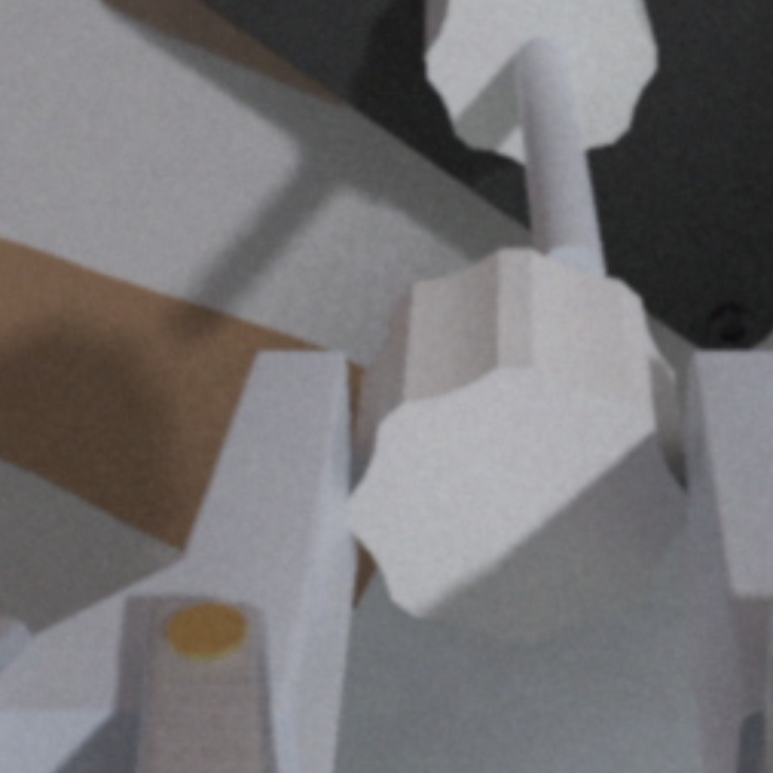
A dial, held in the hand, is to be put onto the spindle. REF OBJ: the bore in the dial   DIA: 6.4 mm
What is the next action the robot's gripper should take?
Swing the dial's back end 3° right, pivoting on its leading end. Shift the dial 5.6 mm right and 0.7 mm away from the camera. Then push it straight on.
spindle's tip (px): (571, 275)
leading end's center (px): (518, 385)
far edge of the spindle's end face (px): (574, 304)
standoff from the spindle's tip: 18.3 mm
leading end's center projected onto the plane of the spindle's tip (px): (508, 275)
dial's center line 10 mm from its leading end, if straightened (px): (524, 454)
